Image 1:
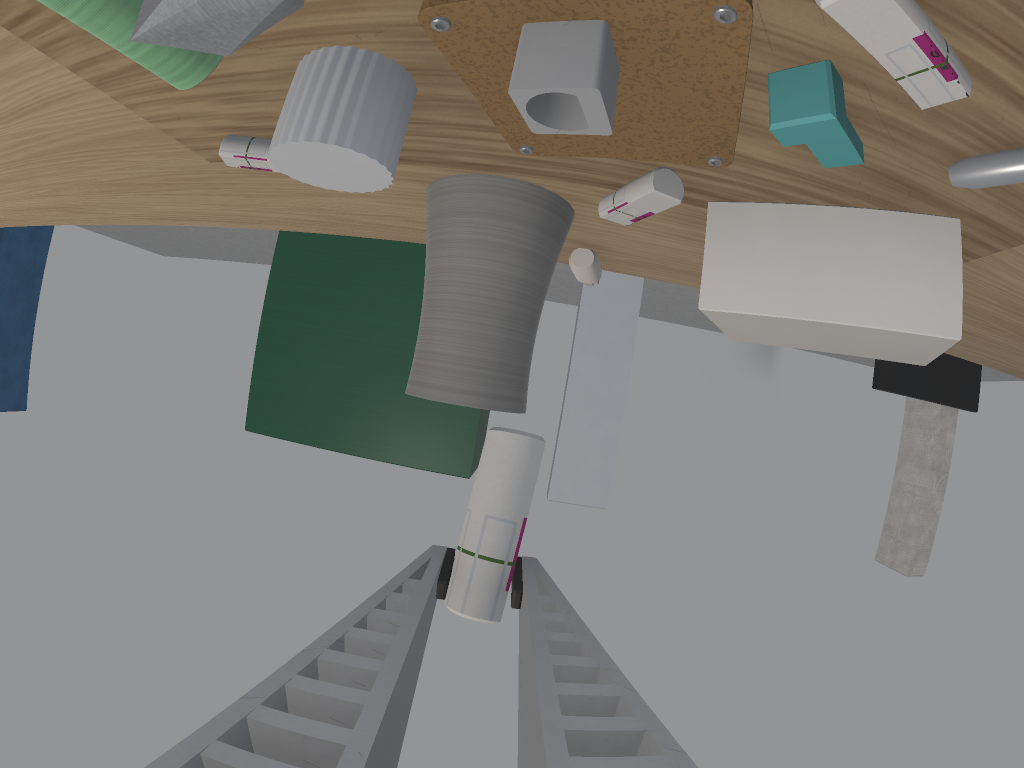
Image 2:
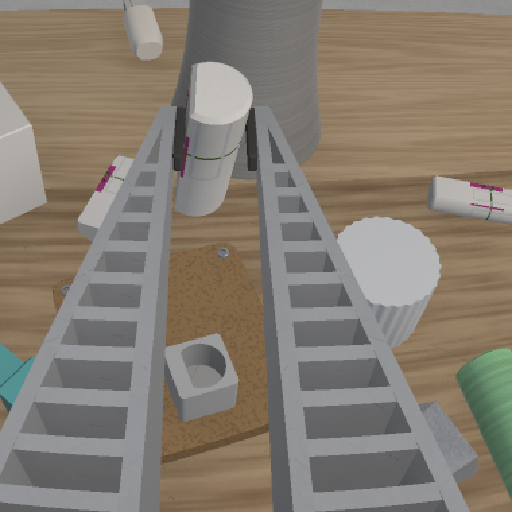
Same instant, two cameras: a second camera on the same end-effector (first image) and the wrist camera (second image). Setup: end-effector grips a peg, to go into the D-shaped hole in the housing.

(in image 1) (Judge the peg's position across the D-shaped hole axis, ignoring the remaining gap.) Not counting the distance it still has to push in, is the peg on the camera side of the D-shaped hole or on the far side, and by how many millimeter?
On the far side, 12 mm.
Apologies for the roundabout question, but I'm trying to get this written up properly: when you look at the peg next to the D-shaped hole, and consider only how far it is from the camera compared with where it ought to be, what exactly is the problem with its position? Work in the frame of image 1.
It's too far from the camera
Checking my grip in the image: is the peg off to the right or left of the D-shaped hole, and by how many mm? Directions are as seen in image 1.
Right, 3 mm
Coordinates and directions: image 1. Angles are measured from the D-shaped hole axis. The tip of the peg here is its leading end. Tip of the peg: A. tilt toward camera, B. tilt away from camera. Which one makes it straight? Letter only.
A
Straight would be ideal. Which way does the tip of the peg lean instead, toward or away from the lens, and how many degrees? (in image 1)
Away from the lens, 13°
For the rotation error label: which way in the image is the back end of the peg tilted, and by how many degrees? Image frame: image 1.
Left, 4°
